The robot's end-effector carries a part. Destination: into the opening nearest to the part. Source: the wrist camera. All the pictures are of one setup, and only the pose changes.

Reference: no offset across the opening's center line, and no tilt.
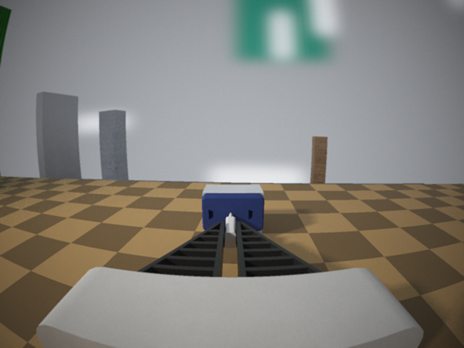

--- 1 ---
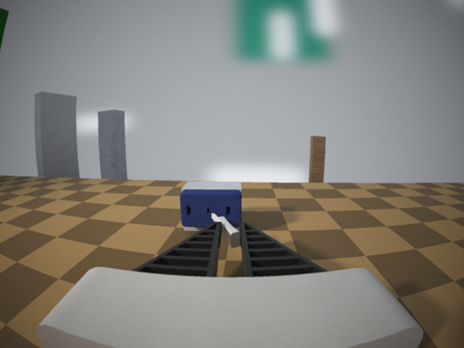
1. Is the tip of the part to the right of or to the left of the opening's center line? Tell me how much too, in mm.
right, 4 mm
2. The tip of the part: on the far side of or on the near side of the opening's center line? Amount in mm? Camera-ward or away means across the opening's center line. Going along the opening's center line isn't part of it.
far side, 1 mm
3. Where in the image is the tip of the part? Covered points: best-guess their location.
(212, 215)
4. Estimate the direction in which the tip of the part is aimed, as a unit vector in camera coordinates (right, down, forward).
[-0.39, -0.18, 0.90]

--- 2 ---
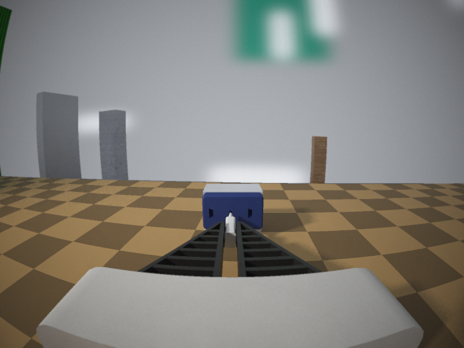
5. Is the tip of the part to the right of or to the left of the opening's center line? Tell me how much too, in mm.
0 mm
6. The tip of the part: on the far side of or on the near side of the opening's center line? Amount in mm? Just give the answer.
0 mm
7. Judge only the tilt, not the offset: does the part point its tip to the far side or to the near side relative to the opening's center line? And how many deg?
0 degrees
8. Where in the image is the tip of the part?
(230, 214)
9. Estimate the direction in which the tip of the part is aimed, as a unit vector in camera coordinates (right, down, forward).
[0.00, -0.18, 0.98]

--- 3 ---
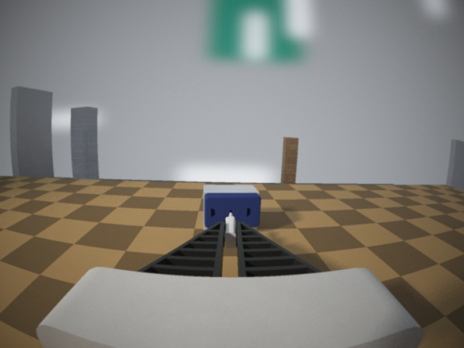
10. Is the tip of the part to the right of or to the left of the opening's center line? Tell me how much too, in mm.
left, 1 mm
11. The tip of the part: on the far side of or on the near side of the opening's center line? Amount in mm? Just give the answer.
near side, 5 mm
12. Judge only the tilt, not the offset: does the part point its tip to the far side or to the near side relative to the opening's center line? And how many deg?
far side, 3 degrees
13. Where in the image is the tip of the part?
(231, 214)
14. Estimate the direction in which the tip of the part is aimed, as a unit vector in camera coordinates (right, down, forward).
[0.00, -0.18, 0.98]

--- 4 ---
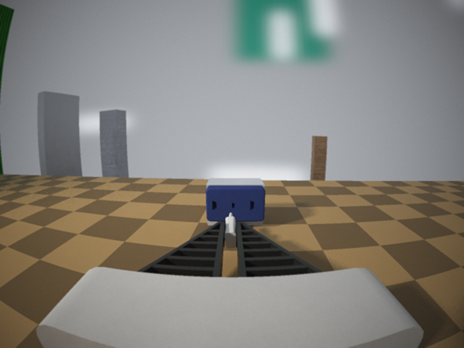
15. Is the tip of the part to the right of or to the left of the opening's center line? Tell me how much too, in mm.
left, 2 mm
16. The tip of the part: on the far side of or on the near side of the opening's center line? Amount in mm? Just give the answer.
far side, 4 mm
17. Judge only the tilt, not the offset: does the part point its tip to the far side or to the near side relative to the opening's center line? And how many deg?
0 degrees
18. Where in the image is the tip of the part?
(231, 214)
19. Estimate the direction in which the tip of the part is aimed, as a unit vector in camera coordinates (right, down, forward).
[0.00, -0.18, 0.98]

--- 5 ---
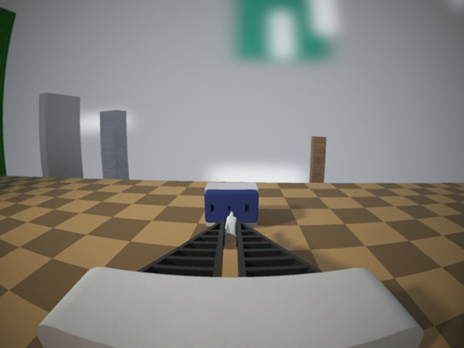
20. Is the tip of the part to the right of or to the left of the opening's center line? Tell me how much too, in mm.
right, 2 mm
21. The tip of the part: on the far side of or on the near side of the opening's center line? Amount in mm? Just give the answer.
near side, 5 mm
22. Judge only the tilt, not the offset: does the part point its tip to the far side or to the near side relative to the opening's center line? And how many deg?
near side, 2 degrees
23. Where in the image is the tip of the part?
(231, 213)
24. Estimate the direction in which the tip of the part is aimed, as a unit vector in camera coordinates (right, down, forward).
[0.02, -0.21, 0.98]

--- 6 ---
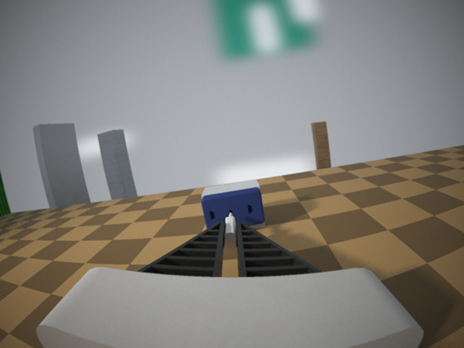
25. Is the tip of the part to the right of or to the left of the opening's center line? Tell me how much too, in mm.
0 mm
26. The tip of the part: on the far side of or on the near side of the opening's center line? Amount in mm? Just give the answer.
0 mm
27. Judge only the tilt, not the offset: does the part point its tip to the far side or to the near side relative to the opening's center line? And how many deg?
0 degrees
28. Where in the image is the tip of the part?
(231, 214)
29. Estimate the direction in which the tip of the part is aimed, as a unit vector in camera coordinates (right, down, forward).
[0.00, -0.18, 0.98]

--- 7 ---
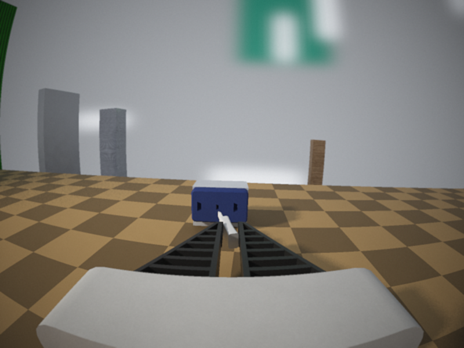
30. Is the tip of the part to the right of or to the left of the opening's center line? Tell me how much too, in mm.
right, 2 mm
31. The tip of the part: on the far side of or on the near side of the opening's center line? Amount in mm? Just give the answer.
near side, 1 mm
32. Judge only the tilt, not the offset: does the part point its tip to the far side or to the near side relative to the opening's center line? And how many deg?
0 degrees
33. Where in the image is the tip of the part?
(218, 213)
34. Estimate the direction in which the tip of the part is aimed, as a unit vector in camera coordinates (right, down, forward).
[-0.25, -0.22, 0.94]
